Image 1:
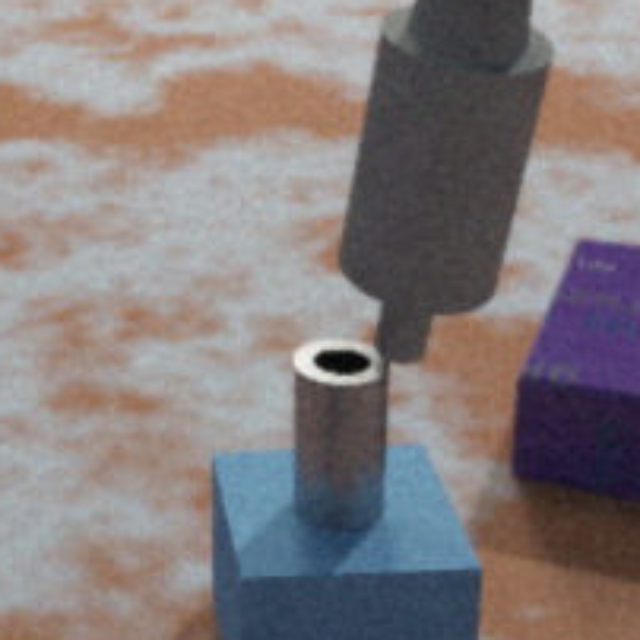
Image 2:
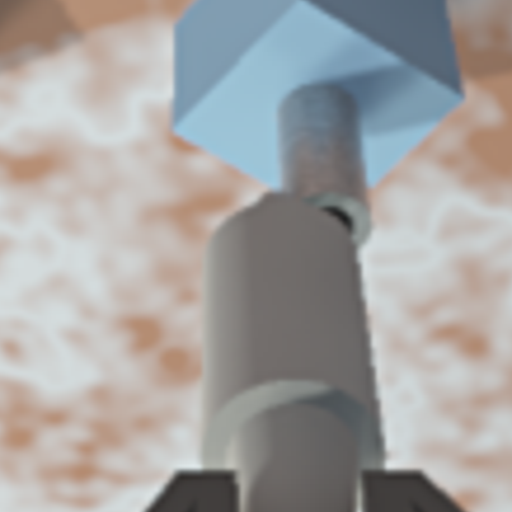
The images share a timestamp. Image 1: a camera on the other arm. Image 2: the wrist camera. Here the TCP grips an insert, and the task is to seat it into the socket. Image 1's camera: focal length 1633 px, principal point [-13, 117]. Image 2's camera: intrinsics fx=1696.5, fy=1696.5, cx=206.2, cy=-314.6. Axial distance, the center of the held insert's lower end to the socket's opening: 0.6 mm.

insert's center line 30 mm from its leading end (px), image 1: [463, 50]
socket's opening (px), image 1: [341, 361]

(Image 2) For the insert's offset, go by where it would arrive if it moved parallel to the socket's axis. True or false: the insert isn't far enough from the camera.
True

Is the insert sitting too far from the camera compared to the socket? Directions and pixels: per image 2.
No
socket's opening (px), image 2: [327, 227]
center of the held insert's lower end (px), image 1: [399, 349]
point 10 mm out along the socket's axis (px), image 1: [344, 260]
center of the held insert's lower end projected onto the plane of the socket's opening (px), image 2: [277, 206]
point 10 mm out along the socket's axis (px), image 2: [334, 312]

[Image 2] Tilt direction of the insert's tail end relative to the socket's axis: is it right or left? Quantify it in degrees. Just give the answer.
right, 1°
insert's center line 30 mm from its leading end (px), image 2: [292, 445]
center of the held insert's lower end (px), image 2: [277, 210]
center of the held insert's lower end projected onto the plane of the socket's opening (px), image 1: [398, 355]

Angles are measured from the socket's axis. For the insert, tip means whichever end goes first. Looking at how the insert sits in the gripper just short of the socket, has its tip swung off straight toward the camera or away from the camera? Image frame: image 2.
Its tip has swung 11° away from the camera.

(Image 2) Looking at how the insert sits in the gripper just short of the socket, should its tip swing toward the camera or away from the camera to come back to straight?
Its tip should swing 11° toward the camera.
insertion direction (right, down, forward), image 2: [0.00, -0.46, 0.89]
